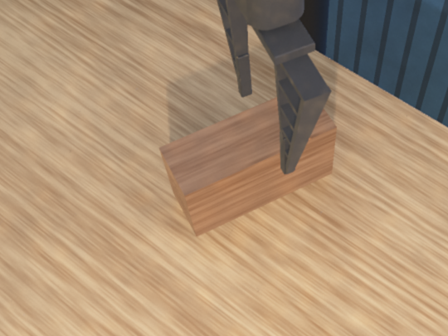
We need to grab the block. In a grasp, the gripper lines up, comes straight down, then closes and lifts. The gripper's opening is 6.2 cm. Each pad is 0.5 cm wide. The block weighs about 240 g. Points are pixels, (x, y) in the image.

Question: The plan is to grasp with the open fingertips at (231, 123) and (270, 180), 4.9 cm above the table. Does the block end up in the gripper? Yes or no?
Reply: Yes
